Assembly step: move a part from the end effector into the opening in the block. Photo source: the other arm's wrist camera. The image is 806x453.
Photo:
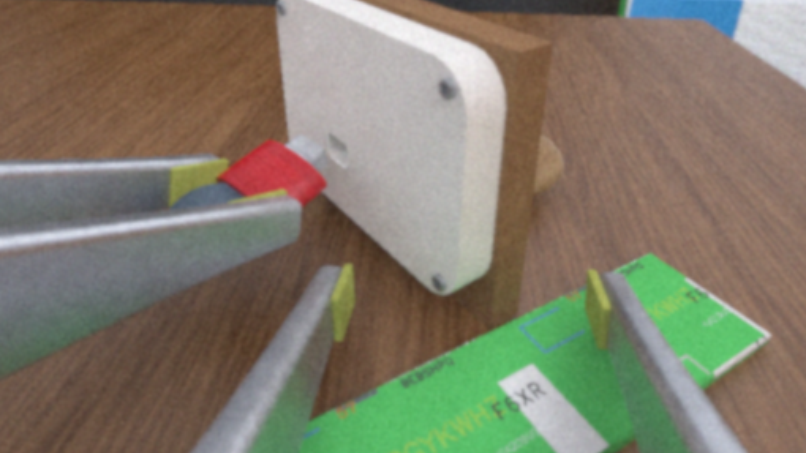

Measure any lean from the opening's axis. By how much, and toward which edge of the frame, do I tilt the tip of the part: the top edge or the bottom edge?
19° toward the bottom edge

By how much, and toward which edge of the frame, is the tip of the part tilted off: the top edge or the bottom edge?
19° toward the top edge

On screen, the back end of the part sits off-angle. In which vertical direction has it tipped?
Down

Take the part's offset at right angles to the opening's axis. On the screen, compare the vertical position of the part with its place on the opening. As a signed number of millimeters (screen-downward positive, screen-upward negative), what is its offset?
-2.4 mm

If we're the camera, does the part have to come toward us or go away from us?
toward us

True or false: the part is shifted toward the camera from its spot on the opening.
False

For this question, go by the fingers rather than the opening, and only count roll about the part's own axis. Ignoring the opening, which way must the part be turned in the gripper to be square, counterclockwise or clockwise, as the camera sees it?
It must be turned counterclockwise in the gripper.

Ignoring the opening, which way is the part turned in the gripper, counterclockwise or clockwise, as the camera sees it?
It's turned clockwise in the gripper.

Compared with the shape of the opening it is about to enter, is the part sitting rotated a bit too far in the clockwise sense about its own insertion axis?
Yes

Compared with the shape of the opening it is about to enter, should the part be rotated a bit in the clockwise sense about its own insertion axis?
No

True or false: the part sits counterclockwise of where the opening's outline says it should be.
False.
